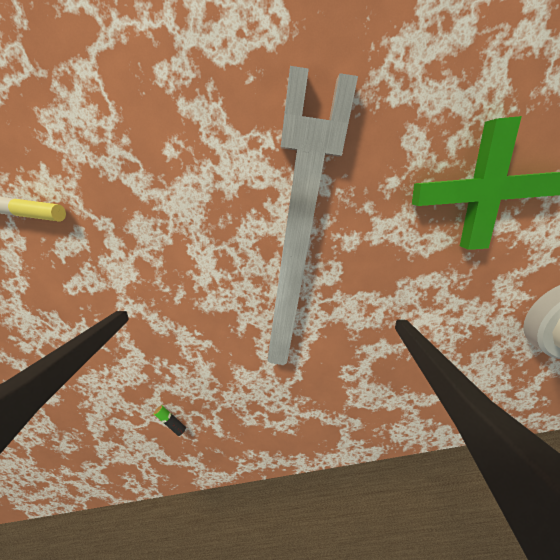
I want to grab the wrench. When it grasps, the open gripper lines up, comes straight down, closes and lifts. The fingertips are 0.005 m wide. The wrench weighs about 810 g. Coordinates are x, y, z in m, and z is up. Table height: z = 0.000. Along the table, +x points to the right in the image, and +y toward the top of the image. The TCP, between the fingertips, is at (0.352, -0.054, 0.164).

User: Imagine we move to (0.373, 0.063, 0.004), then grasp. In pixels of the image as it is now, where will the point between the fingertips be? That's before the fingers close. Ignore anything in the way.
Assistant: (303, 85)

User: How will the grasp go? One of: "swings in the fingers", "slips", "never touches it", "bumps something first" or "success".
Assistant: swings in the fingers

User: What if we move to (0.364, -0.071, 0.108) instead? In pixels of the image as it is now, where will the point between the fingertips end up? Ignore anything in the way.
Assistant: (289, 293)

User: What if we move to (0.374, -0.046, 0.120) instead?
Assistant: (309, 263)
